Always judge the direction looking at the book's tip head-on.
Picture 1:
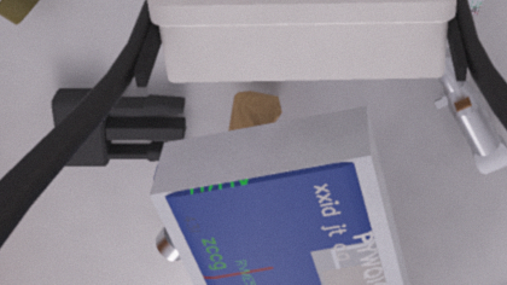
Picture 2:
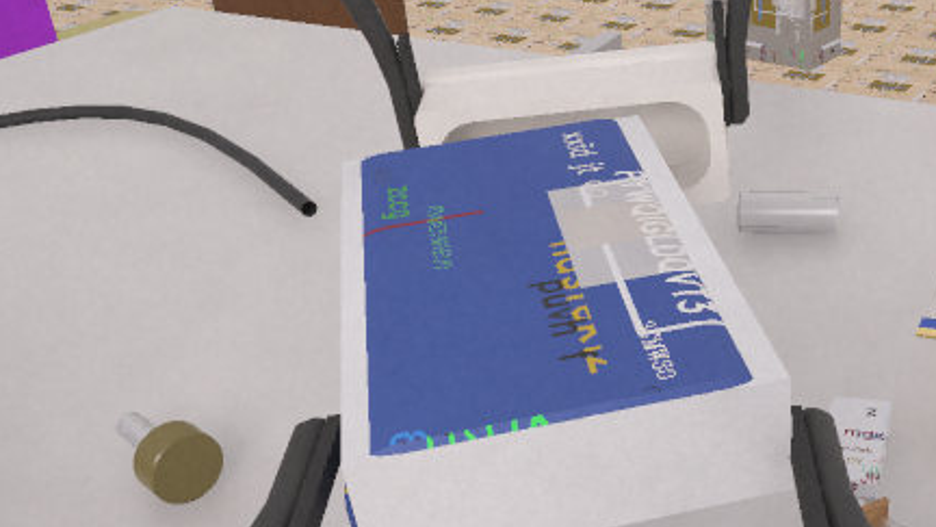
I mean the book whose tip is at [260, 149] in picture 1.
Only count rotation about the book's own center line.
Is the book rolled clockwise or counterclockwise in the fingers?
Clockwise

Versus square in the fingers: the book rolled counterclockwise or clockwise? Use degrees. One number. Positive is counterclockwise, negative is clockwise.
-5

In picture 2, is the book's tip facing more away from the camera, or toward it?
Away
